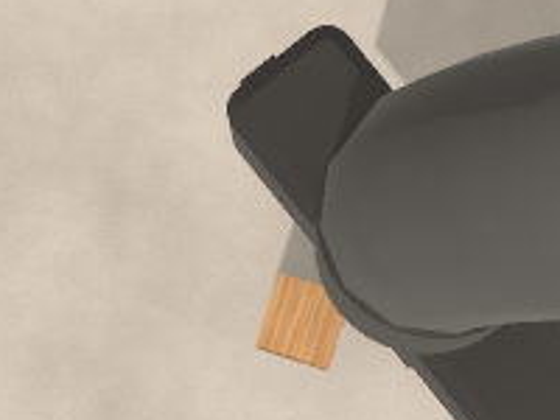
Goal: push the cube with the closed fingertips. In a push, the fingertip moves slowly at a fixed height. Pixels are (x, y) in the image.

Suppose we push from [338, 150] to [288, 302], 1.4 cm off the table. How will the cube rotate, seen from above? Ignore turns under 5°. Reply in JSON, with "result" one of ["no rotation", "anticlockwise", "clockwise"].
{"result": "anticlockwise"}
